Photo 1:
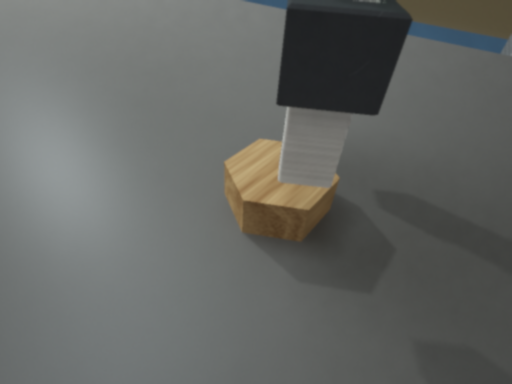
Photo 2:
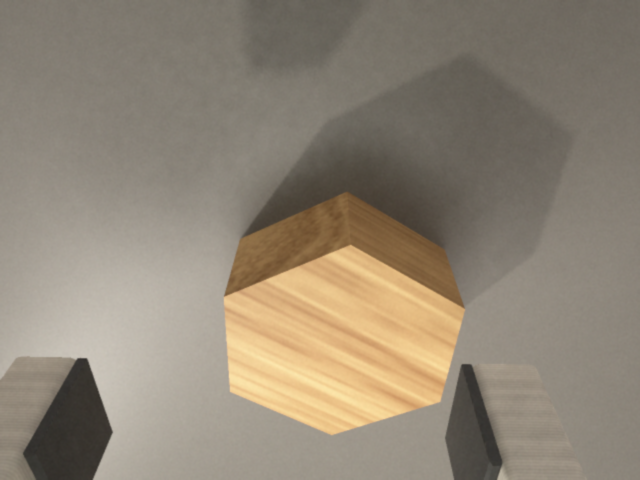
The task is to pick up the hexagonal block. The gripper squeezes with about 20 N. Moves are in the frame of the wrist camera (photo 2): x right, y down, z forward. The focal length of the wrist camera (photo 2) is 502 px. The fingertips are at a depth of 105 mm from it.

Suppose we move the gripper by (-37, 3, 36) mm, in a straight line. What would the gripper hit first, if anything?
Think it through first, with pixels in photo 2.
Path of the gripper's tip: (276, 399) to (156, 369)
Height above the table: 48 mm to 20 mm
After 42 mm, a finger hits the hexagonal block at (315, 346).
Answer: The hexagonal block

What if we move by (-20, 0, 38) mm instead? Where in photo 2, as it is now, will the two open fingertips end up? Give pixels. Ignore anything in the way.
(87, 354) and (344, 358)

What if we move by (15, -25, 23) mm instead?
(199, 270) and (487, 274)

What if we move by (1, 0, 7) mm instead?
(119, 387) and (449, 392)

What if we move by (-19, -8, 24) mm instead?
(68, 335) and (352, 339)

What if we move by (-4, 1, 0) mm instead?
(83, 399) and (433, 404)
